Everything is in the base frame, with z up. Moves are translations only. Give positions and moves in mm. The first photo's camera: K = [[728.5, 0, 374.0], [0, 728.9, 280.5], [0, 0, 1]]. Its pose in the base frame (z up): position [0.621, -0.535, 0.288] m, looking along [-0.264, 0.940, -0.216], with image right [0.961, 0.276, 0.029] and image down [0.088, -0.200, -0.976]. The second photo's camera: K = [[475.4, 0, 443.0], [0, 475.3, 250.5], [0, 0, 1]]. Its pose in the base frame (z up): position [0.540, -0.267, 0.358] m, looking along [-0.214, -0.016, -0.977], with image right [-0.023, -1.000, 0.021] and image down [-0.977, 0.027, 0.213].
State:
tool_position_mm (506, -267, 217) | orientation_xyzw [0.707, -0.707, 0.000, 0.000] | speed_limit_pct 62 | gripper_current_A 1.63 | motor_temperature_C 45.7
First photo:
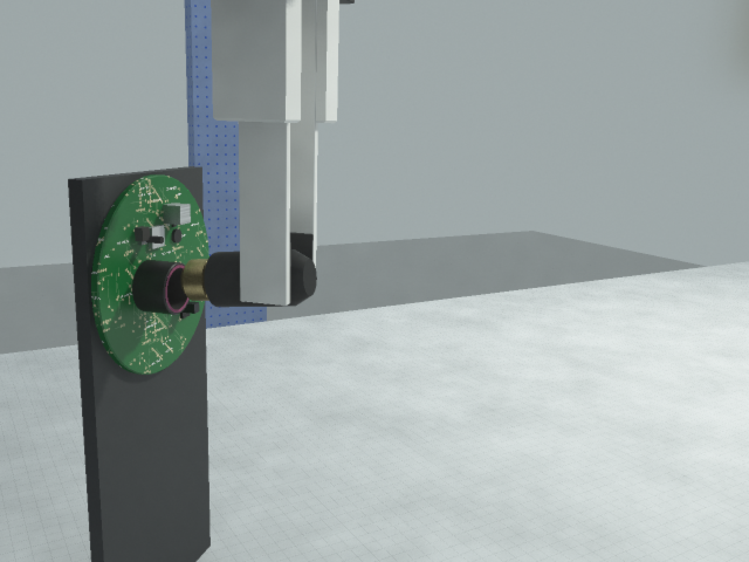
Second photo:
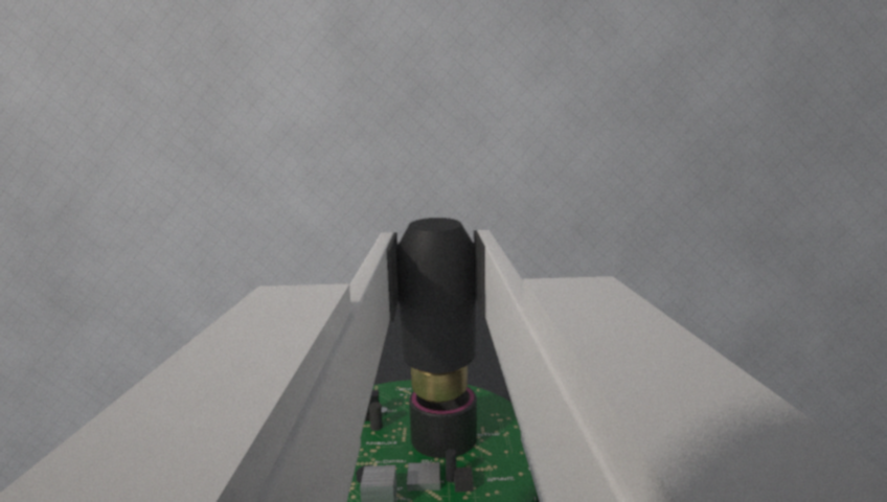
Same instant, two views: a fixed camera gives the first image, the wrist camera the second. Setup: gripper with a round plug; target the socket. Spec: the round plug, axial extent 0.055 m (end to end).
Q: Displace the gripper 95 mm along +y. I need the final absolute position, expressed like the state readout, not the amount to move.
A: (506, -172, 217)

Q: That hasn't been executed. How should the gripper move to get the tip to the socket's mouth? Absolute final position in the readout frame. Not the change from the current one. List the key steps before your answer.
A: Now at (506, -267, 217)
Move by (-4, -1, -4)
x: 506 - 4 = 502
y: -267 - 1 = -268
z: 217 - 4 = 213
=> (502, -268, 213)
